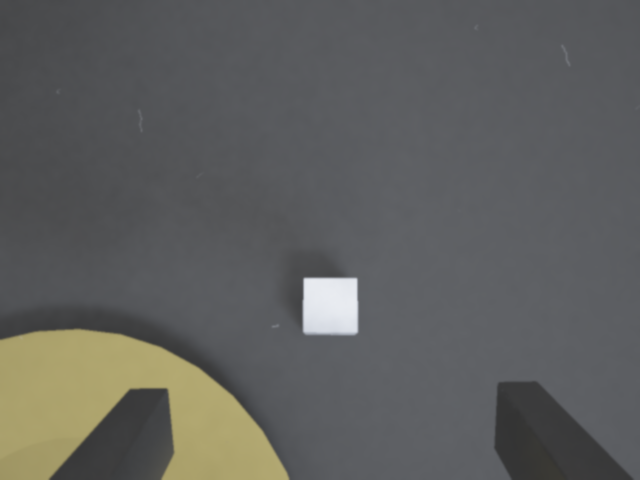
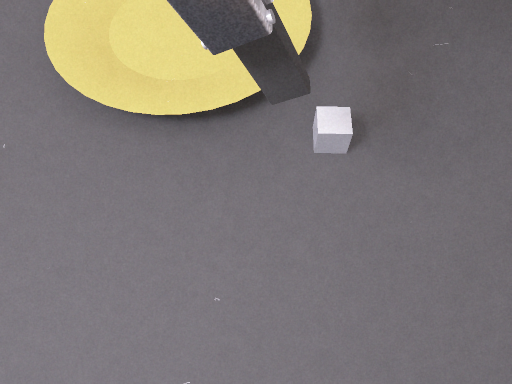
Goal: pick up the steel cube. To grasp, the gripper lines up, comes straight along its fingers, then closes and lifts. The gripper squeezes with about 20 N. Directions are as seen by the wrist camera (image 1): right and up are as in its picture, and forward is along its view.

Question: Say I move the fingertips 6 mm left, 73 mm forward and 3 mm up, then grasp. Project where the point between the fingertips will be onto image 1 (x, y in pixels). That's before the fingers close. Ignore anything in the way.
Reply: (311, 344)

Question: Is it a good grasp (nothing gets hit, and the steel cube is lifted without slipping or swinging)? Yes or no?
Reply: No

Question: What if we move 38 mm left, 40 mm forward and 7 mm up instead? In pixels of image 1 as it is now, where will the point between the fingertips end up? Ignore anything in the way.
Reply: (214, 351)

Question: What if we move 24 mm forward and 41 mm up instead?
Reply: (330, 250)

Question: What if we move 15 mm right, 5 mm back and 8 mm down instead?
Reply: (396, 462)

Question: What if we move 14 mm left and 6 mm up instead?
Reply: (276, 393)
